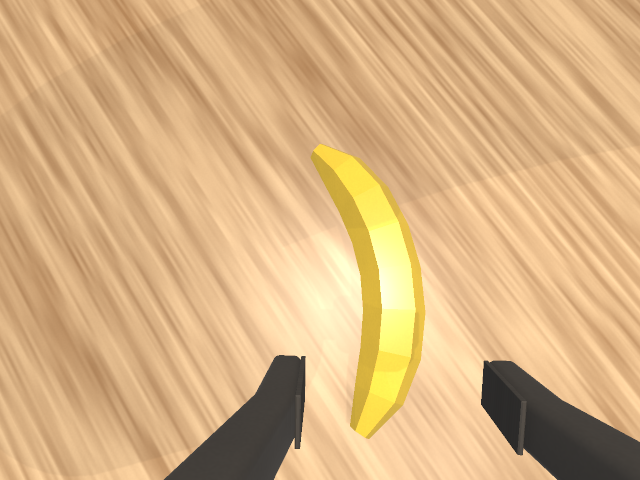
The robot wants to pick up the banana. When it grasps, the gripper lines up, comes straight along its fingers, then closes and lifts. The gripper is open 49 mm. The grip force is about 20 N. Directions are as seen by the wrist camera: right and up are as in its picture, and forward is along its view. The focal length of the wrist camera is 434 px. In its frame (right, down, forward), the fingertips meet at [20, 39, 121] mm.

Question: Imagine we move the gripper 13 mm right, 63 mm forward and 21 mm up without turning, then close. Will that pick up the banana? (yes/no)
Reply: yes
